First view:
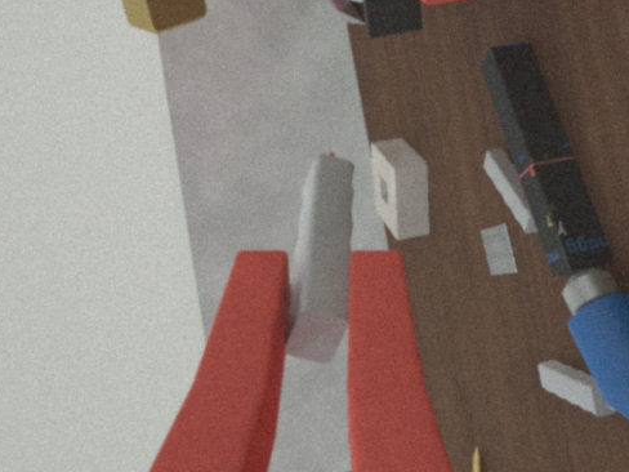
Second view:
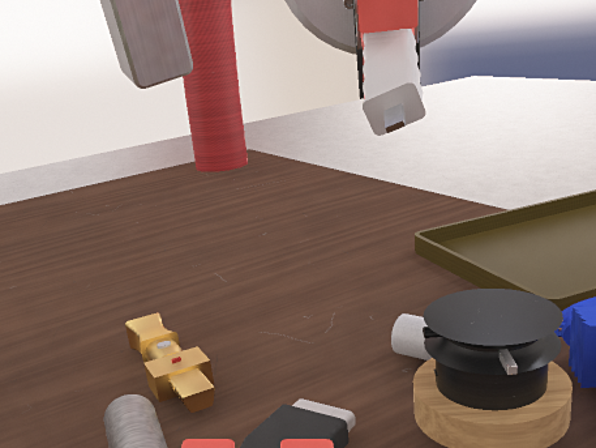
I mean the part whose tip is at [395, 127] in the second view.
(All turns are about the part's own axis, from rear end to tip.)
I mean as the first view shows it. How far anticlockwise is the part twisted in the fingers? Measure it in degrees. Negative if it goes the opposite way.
-19

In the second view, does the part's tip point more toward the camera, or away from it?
toward

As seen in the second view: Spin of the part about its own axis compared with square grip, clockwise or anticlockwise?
anticlockwise

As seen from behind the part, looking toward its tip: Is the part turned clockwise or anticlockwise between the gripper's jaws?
clockwise
